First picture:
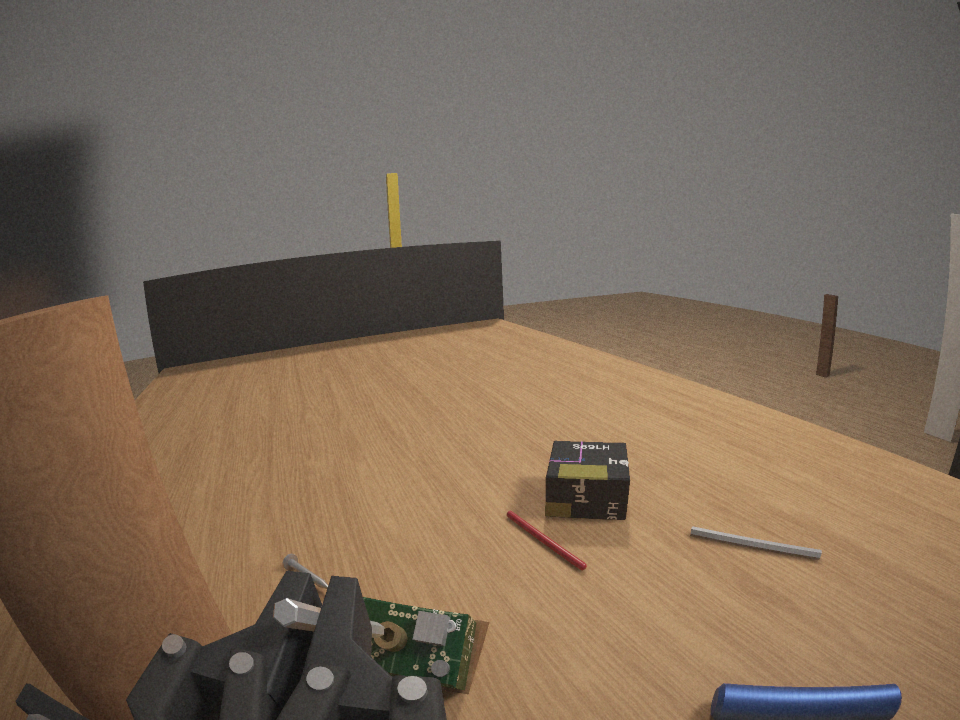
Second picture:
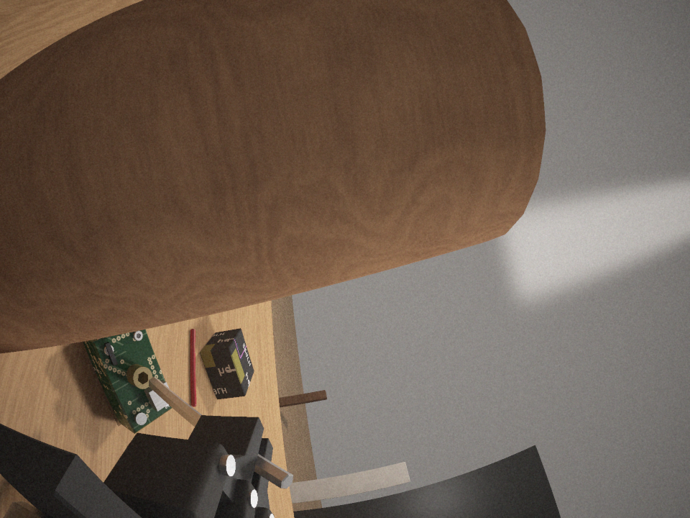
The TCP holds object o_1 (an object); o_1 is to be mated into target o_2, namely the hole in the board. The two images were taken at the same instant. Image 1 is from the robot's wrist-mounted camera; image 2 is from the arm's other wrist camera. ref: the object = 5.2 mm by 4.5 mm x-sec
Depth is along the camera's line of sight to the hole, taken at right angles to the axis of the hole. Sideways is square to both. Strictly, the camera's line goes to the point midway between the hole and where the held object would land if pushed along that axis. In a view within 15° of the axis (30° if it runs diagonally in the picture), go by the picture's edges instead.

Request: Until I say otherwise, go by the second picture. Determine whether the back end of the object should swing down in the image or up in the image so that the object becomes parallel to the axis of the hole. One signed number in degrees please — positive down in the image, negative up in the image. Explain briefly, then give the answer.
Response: Tip at (153, 382)
50 mm back along its center line: (229, 443)
If it were straight, that would be at (236, 411)
The difference has a component of 32.9 px down in the image
At about 3.21 px/mm, that's 32.9 / 3.21 = 10.2 mm
Its back end leans asin(10.2 / 50) = 12° that way, so its tip points up in the image
Final answer: -12
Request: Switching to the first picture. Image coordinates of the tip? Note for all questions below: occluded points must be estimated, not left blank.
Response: (377, 630)
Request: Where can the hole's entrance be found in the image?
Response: (387, 635)
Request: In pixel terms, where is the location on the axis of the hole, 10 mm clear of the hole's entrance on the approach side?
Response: (376, 629)
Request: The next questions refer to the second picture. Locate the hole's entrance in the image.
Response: (143, 377)
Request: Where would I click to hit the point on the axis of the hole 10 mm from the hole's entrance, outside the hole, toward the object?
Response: (154, 382)
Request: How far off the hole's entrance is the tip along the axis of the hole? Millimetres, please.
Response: 9.3 mm
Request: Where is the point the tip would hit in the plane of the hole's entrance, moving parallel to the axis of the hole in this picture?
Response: (142, 378)
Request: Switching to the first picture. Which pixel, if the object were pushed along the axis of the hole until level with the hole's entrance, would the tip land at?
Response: (387, 635)
